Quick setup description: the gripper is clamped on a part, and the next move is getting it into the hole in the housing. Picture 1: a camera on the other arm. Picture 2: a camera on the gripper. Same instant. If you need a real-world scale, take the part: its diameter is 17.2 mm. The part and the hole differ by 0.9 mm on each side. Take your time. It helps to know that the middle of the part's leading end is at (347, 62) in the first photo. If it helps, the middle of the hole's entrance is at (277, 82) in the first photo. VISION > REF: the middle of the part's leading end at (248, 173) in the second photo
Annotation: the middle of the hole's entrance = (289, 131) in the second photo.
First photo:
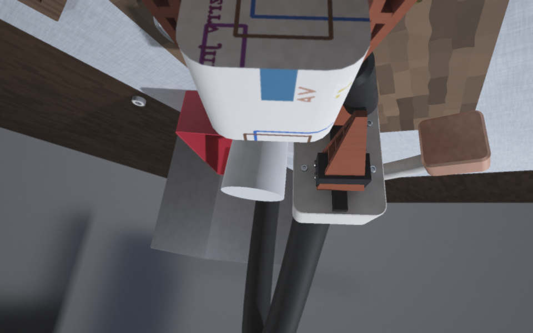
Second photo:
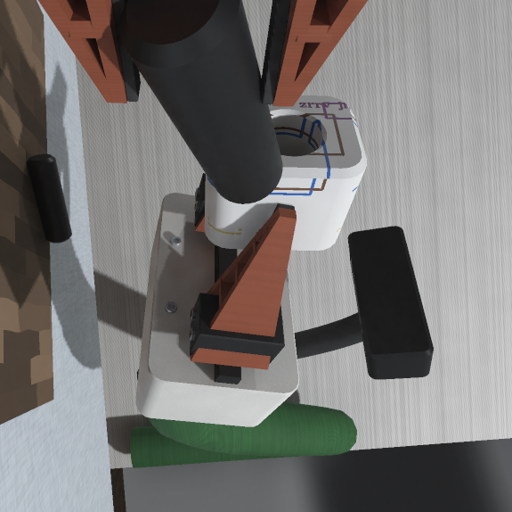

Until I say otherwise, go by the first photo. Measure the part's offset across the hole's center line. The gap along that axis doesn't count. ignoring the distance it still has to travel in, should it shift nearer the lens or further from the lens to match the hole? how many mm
nearer the lens, 18.1 mm
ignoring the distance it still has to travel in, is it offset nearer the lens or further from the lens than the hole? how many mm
further from the lens, 18.1 mm
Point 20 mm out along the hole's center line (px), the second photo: (303, 65)
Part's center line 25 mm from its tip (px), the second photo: (224, 119)
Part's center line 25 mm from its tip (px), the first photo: (355, 84)
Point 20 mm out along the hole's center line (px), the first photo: (275, 114)
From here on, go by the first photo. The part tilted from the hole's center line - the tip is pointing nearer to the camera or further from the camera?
Nearer
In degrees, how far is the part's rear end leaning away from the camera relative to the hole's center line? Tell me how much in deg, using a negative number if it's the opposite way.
22
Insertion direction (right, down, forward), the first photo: [-0.01, -0.32, -0.95]
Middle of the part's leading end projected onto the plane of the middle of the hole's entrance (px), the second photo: (245, 191)
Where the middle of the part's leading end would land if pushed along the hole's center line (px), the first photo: (352, 50)
